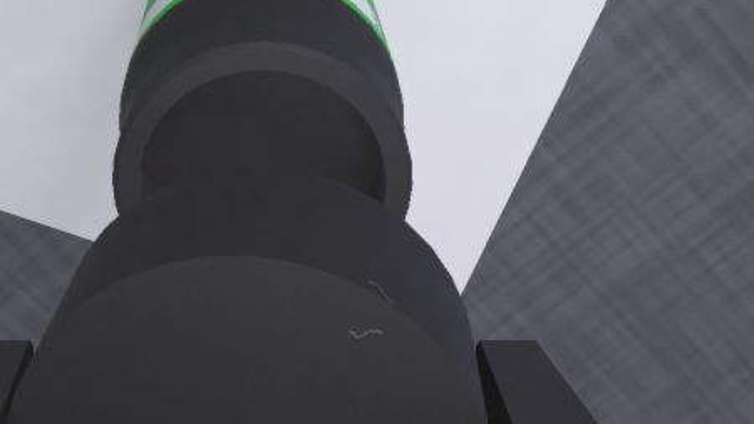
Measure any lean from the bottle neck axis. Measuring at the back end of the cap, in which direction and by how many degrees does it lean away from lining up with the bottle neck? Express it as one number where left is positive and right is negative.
+5.3°

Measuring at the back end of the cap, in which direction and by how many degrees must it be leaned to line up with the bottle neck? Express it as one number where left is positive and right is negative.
-5.3°

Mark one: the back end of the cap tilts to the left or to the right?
left

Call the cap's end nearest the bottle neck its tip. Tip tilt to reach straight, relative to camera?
3.2° toward the camera.

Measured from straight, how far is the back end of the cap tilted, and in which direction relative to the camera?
3.2°, toward the camera

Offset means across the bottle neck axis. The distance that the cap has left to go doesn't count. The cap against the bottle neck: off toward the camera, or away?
away
